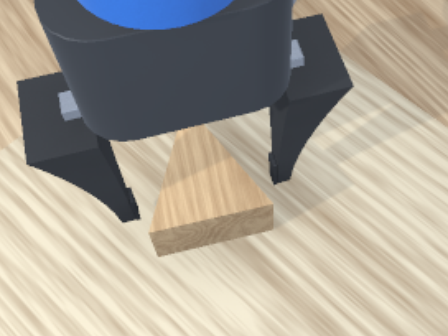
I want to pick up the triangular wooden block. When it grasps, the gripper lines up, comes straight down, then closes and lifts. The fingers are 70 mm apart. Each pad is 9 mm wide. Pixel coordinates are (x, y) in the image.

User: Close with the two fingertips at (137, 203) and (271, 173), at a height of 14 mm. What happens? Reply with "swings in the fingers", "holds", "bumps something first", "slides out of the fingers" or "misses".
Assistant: holds
